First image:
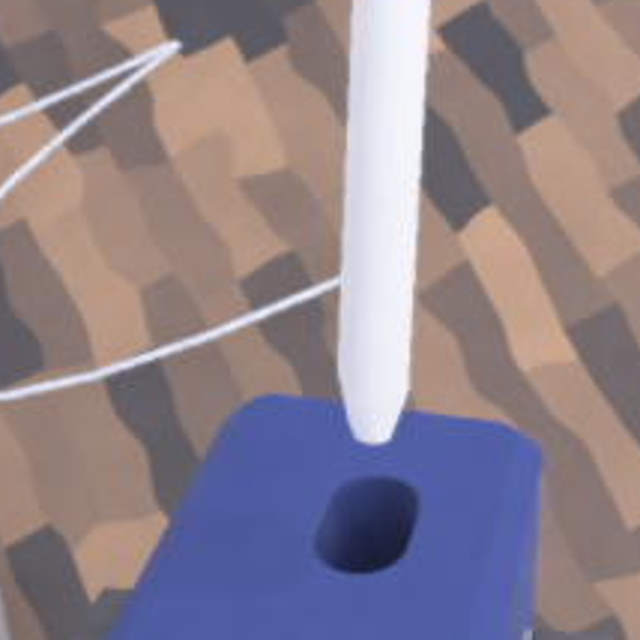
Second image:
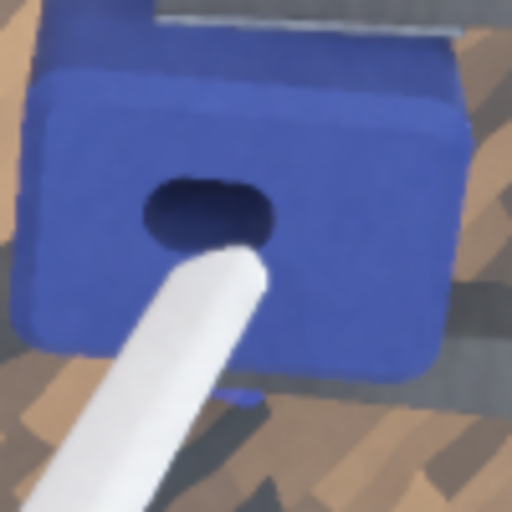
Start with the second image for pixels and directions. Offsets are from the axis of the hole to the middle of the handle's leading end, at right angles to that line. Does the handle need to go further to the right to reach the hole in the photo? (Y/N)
N

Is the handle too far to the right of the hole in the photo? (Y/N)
Y

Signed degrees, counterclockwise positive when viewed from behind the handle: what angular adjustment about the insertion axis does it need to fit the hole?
-23.5

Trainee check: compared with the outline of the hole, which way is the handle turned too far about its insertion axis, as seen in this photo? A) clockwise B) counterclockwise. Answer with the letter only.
B

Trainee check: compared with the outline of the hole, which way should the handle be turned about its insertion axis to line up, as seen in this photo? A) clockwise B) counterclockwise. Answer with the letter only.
A

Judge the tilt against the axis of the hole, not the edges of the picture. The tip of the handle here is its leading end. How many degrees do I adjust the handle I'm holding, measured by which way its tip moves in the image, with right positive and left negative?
-13.7°

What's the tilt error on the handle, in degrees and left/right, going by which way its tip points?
13.7° right

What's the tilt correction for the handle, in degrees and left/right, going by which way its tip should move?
13.7° left
